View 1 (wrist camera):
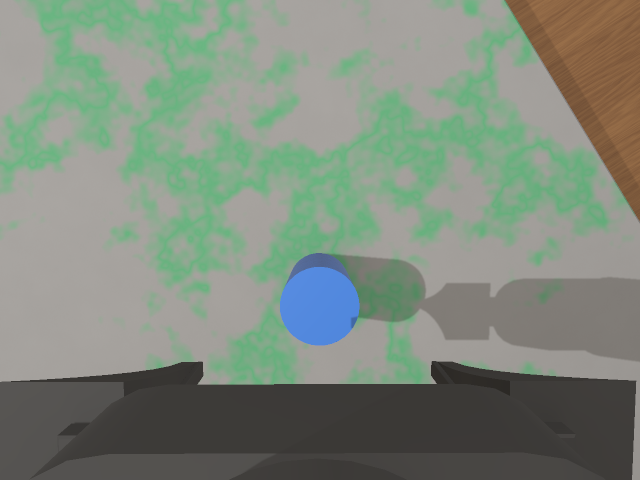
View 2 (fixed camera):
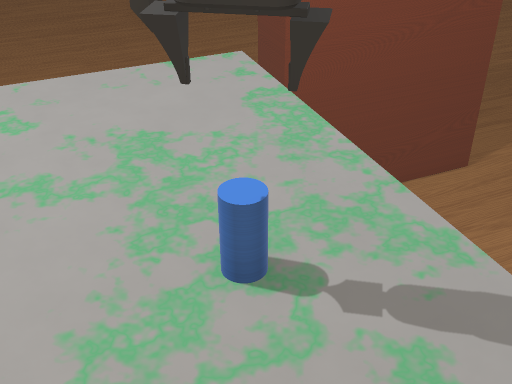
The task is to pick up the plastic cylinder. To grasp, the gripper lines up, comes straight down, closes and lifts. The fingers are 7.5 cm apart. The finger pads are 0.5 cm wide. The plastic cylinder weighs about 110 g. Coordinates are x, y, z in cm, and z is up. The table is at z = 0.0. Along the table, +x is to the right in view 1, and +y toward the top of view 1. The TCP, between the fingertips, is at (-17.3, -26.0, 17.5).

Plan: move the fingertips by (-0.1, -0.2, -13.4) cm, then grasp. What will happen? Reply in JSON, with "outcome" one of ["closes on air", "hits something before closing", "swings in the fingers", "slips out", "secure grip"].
{"outcome": "secure grip"}
